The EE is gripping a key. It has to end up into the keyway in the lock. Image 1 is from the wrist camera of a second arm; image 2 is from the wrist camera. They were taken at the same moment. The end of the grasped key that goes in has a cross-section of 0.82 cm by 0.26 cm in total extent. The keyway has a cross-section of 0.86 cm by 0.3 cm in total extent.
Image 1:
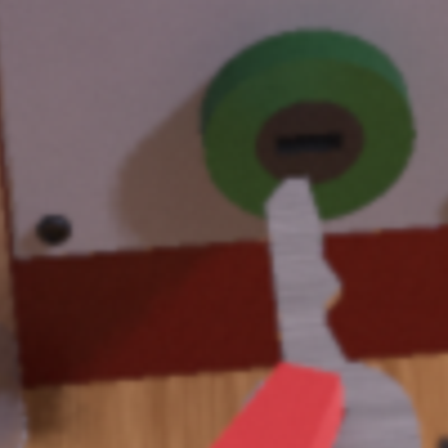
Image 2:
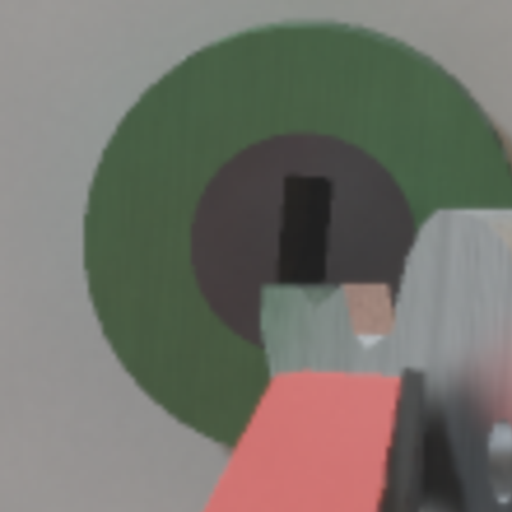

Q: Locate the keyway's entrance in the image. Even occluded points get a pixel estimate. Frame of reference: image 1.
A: (309, 143)

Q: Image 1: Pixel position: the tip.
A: (296, 183)

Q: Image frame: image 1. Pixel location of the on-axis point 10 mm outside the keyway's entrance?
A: (319, 193)

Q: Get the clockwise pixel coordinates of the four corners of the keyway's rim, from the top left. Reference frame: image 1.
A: (276, 136), (343, 131), (343, 149), (276, 154)

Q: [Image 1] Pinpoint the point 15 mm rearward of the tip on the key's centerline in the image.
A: (309, 290)

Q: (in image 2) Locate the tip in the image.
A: (282, 305)

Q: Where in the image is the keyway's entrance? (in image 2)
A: (303, 244)

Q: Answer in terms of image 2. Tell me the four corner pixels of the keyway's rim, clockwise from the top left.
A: (285, 174), (333, 178), (321, 314), (273, 310)

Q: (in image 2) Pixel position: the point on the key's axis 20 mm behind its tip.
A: (386, 368)

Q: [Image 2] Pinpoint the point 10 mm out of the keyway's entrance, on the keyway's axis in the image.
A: (291, 266)

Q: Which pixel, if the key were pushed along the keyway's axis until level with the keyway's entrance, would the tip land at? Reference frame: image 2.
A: (292, 285)

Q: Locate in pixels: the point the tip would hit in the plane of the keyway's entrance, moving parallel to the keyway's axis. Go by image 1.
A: (289, 142)

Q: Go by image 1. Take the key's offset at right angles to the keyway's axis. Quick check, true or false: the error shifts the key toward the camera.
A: True

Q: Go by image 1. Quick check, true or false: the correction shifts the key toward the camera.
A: False

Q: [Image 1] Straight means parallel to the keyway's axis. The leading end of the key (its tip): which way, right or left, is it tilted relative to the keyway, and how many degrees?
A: Right, 3°

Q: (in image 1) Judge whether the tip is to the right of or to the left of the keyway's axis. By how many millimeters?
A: 2.6 mm left

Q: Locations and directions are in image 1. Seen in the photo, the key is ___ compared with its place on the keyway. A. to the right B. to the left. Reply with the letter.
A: B

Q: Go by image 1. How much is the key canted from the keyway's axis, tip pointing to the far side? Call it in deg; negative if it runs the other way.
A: -21

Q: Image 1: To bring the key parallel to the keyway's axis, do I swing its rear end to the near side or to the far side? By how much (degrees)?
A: 21° to the near side
